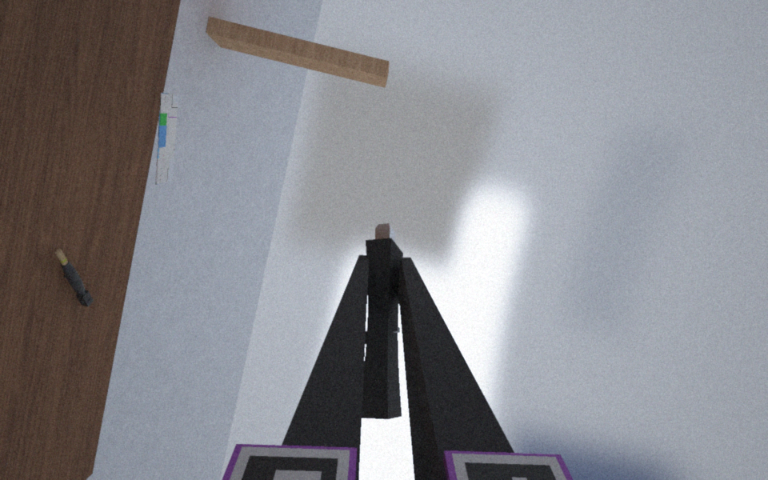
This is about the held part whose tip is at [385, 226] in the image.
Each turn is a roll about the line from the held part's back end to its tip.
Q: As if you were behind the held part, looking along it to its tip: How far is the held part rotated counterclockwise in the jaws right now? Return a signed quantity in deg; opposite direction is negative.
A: 20

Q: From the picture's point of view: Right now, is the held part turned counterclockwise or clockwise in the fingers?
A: counterclockwise
